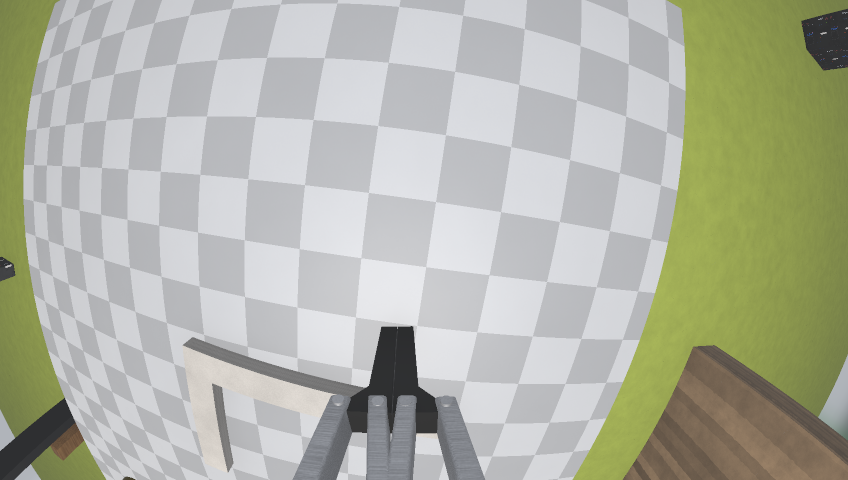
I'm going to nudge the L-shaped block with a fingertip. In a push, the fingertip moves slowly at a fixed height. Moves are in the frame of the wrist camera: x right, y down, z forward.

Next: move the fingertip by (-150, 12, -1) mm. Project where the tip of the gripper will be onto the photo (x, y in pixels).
(167, 337)

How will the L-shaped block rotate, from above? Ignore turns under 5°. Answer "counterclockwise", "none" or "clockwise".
none

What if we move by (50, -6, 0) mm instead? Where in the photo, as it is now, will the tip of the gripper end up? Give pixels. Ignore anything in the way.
(496, 324)

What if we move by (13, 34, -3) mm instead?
(423, 399)

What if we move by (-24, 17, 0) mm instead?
(352, 366)
